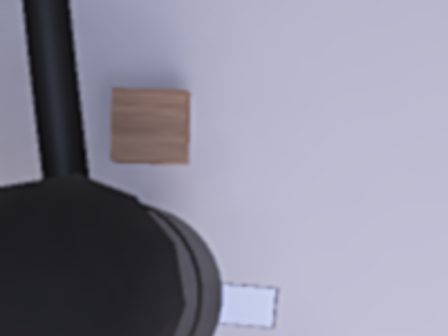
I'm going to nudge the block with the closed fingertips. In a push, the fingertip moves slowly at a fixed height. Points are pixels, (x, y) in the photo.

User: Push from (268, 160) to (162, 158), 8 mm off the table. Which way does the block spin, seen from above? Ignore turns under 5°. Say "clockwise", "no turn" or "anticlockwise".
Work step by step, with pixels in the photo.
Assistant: In the photo, it goes mostly left.
The center of mass is at (150, 126).
The push's line passes below the center of mass.
Pushing left, below the center of mass, turns it clockwise.
Answer: clockwise
